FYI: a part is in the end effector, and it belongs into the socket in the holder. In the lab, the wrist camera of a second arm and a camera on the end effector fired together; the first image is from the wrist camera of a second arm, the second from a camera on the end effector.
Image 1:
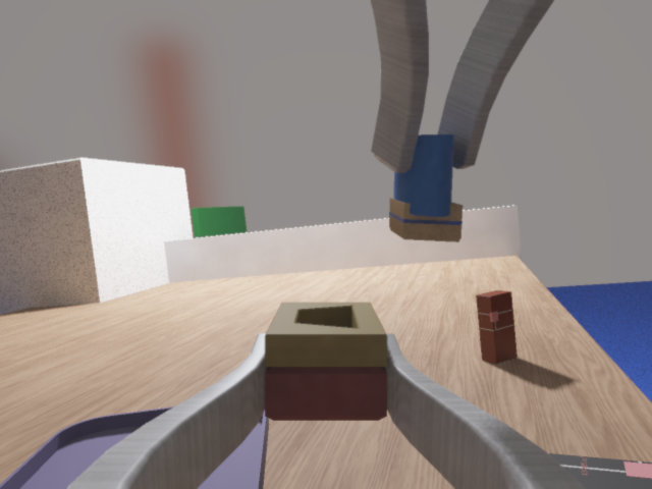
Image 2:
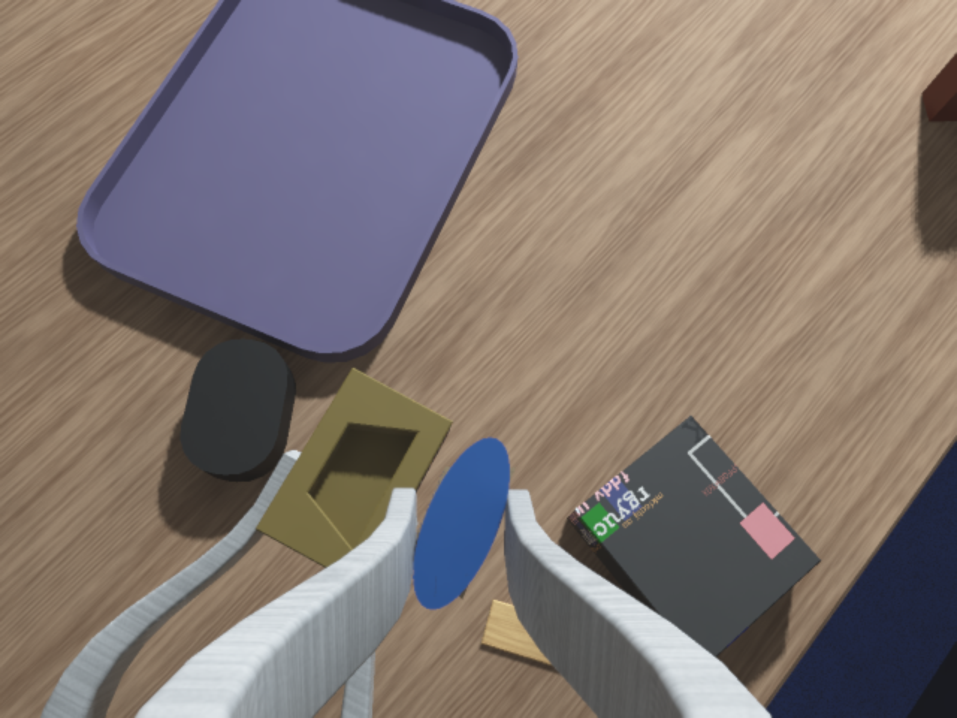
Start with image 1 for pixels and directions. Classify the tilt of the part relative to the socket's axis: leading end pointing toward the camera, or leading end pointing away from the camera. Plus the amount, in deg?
Away, 6 deg
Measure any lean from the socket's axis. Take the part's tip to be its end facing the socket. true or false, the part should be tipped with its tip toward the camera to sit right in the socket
true
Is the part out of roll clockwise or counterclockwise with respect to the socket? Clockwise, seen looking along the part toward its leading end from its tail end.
Counterclockwise
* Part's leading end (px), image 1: [419, 234]
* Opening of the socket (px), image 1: [325, 315]
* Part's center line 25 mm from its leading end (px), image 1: [422, 152]
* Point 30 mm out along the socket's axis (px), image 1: [325, 219]
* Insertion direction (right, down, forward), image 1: [0.00, 1.00, 0.06]
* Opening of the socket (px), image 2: [357, 473]
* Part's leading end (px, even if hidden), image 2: [457, 518]
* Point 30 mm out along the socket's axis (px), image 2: [352, 456]
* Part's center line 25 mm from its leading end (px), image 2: [461, 521]
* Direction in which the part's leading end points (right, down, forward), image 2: [-0.06, 0.18, 0.98]
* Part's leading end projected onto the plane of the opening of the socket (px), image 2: [449, 525]
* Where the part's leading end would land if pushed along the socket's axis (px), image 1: [418, 315]
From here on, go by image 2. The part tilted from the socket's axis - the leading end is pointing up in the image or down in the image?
Up
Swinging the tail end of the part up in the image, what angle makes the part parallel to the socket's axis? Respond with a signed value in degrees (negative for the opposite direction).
+6
